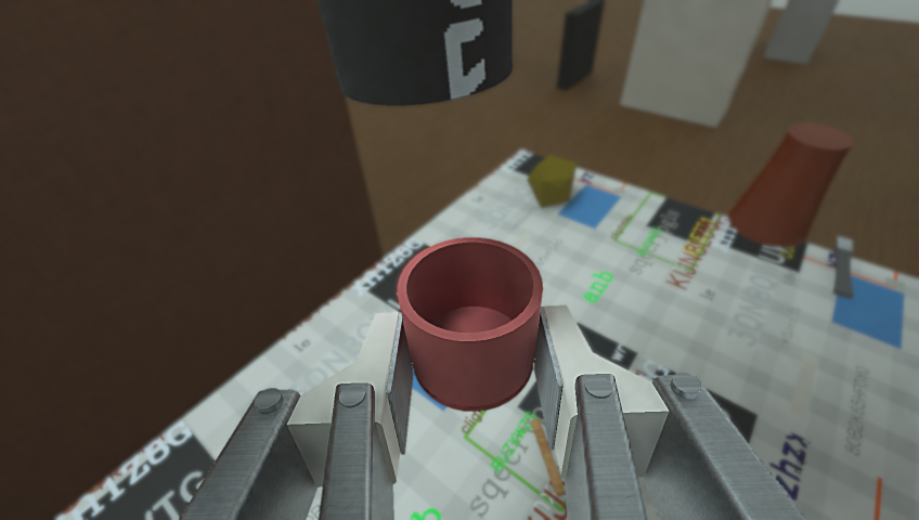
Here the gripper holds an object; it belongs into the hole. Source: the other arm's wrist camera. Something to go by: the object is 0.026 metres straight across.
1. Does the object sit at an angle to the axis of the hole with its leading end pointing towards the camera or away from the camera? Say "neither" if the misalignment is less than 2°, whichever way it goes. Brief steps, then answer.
If it were straight, the object would be seen about 72° from end-on
It's seen about 75° from end-on
Its tail end leans 75 - 72 = 3° away from the camera, so its leading end points towards the camera
Answer: Towards
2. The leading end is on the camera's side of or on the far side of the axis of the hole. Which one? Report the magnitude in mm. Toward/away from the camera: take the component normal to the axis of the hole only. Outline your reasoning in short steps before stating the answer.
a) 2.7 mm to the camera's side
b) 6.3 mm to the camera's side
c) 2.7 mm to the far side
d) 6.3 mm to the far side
Leading end at (426, 77), hole at (469, 282)
Gap along the axis ≈ 42.0 mm
Pushed straight in, it lands at (446, 275)
Its miss has a component of 8.6 px away from the camera
Scale that way ≈ 3.21 px/mm
Offset = 8.6 / 3.21 = 2.7 mm
Answer: c
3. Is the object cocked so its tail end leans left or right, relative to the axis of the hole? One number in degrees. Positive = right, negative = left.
-2
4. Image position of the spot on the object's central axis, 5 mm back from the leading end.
(422, 40)
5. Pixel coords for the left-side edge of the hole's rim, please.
(406, 286)
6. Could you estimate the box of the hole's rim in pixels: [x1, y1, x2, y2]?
[406, 242, 533, 332]
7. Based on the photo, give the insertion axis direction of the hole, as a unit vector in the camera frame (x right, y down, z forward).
[0.05, 0.74, 0.67]
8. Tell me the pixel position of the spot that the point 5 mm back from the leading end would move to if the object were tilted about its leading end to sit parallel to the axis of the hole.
(423, 41)
